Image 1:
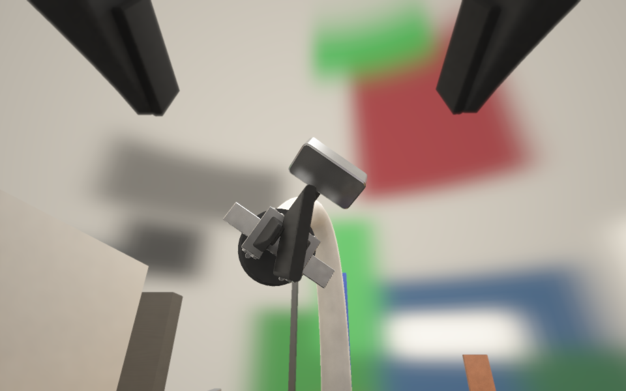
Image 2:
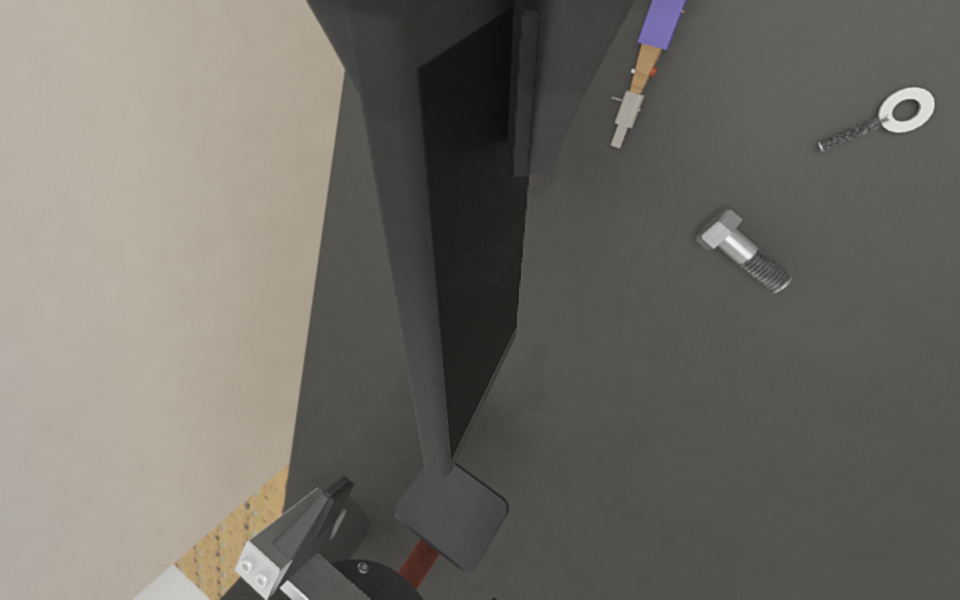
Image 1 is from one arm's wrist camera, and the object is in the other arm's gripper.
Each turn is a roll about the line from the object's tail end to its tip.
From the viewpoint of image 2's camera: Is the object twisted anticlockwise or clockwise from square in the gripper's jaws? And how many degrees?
clockwise, 23 deg

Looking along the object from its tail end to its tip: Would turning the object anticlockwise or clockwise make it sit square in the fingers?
anticlockwise

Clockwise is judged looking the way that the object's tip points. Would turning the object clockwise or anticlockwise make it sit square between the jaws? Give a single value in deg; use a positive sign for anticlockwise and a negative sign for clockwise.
23

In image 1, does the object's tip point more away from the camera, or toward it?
toward
